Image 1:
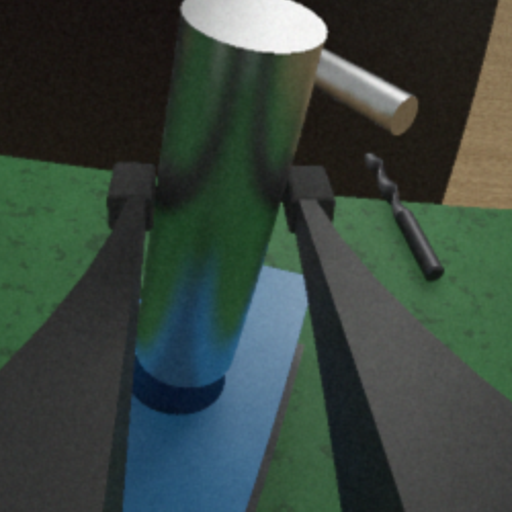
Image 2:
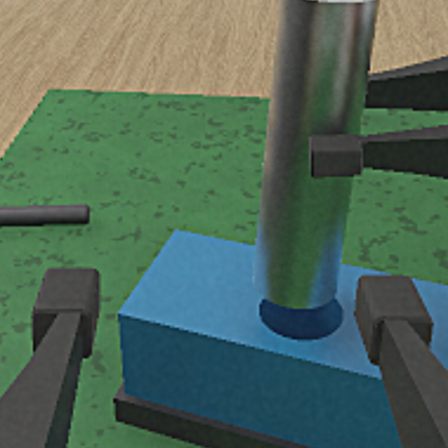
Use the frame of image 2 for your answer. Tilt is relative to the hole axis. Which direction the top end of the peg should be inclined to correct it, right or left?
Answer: It should be inclined to the left.
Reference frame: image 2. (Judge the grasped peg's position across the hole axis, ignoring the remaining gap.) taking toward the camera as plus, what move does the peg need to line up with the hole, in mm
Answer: +1.4 mm
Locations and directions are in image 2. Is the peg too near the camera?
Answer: No
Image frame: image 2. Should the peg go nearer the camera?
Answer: Yes
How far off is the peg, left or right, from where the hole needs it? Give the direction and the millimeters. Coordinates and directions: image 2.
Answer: 2.6 mm left
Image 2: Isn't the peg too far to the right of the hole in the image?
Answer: No
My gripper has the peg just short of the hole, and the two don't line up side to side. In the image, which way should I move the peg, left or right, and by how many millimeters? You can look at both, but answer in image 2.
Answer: Right, 2.6 mm
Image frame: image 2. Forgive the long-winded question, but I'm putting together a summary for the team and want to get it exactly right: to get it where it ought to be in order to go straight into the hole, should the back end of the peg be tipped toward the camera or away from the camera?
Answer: Toward
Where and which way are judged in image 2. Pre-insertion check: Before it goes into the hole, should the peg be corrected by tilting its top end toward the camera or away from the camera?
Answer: Its top end should be tilted 4° toward the camera.
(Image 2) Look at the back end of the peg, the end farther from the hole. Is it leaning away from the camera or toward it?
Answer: Away
